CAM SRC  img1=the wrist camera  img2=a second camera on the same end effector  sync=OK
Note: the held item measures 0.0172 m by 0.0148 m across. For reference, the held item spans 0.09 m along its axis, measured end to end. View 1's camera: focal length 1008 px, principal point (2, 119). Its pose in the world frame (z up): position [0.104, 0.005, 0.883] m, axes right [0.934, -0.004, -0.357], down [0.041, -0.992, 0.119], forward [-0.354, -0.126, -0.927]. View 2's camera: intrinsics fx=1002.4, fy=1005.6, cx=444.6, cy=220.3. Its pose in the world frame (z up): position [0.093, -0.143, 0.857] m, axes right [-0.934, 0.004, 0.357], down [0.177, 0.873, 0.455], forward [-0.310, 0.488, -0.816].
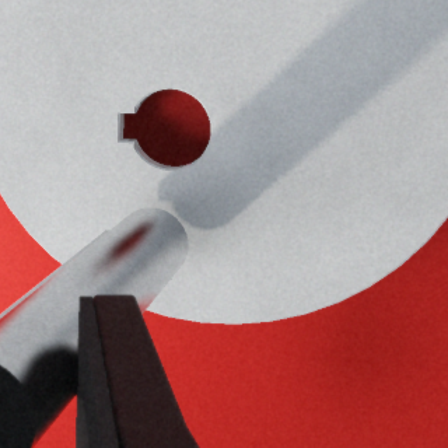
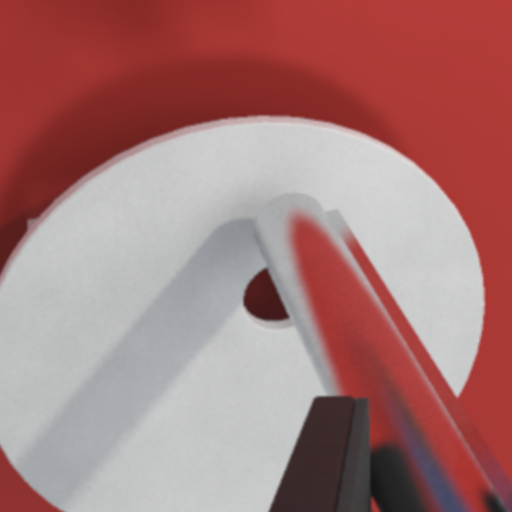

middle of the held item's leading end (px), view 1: (152, 243)
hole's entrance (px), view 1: (169, 129)
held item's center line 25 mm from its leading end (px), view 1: (120, 275)
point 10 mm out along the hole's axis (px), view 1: (159, 135)
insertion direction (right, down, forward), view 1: [0.36, -0.12, 0.93]
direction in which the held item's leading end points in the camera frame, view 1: [0.37, -0.12, 0.92]
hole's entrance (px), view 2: (282, 297)
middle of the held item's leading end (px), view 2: (290, 226)
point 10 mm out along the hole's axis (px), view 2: (293, 322)
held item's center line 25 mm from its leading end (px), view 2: (325, 291)
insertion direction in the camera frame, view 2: [-0.36, -0.45, 0.82]
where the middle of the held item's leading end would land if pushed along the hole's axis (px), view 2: (279, 204)
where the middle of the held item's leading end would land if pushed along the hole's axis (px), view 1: (162, 232)
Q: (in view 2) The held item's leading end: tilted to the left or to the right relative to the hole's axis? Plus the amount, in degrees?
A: left, 0.7°
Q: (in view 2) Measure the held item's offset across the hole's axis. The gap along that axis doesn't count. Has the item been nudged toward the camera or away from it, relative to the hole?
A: Toward it
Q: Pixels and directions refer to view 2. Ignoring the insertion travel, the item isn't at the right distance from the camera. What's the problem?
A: It's too close to the camera.
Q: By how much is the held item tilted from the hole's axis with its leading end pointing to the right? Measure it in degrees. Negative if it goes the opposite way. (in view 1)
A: 0.8
